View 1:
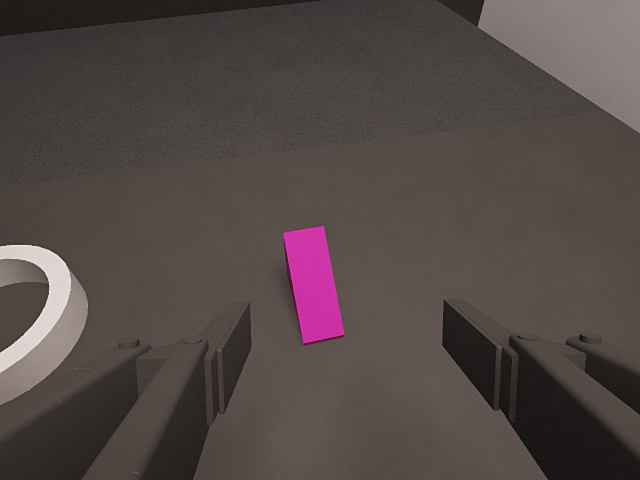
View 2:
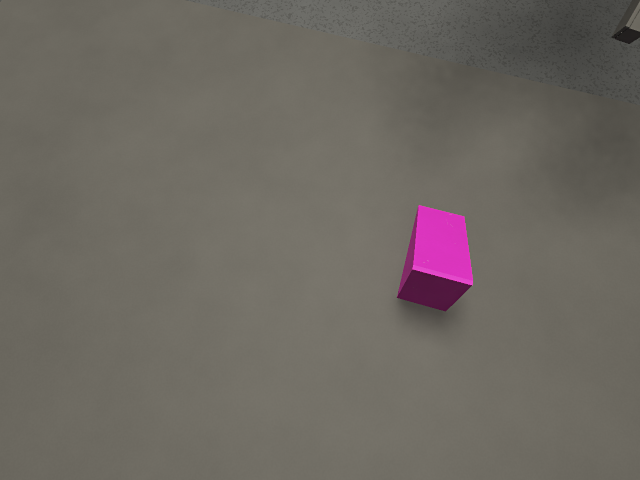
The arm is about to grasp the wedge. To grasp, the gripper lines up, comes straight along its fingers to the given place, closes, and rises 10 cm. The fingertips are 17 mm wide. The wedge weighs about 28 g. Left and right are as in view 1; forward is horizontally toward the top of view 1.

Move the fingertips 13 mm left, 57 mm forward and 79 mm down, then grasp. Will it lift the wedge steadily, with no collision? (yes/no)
no

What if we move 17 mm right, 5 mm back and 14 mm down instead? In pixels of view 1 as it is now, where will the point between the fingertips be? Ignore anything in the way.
(392, 354)

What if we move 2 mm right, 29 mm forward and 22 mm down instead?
(345, 292)

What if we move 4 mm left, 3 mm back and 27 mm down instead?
(333, 367)

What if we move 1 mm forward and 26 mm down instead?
(343, 355)
